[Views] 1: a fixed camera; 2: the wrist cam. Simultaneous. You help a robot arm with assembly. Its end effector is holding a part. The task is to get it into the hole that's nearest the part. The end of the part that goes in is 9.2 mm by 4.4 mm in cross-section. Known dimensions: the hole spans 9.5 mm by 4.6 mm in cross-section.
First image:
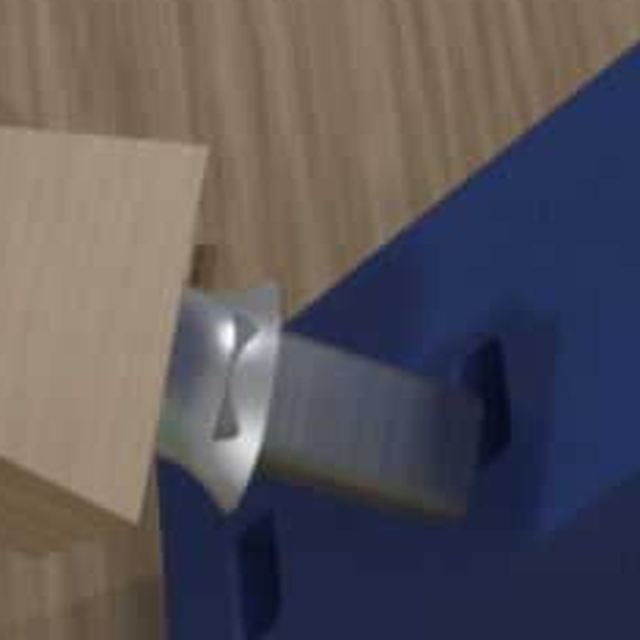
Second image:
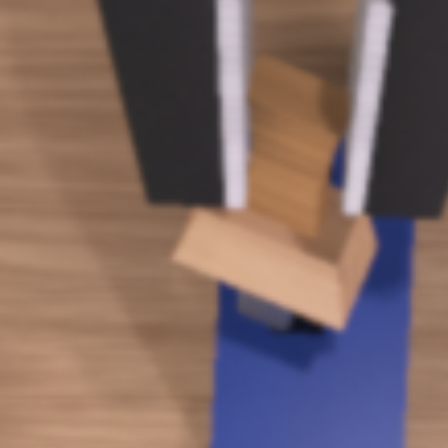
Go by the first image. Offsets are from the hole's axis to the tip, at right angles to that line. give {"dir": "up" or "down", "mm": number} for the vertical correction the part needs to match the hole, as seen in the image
{"dir": "up", "mm": 4.3}
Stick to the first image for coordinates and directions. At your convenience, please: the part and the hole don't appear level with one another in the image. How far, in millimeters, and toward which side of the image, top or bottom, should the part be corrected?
Toward the top, 4.3 mm
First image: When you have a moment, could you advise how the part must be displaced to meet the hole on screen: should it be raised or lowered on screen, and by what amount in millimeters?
Raised, 4.3 mm
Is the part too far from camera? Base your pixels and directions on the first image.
No
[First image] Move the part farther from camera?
Yes
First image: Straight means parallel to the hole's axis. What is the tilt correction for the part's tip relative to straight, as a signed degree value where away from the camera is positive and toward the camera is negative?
+5°
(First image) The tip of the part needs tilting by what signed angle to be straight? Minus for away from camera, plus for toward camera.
-5°
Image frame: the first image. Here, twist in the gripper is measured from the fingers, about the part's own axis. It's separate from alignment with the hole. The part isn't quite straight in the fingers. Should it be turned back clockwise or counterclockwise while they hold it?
It should be turned back counterclockwise, 19 degrees.
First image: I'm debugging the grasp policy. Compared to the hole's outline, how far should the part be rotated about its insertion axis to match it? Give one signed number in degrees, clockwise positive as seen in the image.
-20°
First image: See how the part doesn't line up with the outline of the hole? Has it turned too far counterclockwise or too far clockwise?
clockwise
